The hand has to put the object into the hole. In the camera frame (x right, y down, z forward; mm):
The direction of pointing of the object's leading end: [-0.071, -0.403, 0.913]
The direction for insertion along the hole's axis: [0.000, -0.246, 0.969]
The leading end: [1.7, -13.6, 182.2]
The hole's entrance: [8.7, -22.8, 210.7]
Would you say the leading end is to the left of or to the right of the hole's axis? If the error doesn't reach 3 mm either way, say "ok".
Left
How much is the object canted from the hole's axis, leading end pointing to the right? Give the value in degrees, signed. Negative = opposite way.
-4
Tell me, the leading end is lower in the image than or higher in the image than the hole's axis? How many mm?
2 mm lower
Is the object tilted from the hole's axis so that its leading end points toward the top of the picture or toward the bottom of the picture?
Up
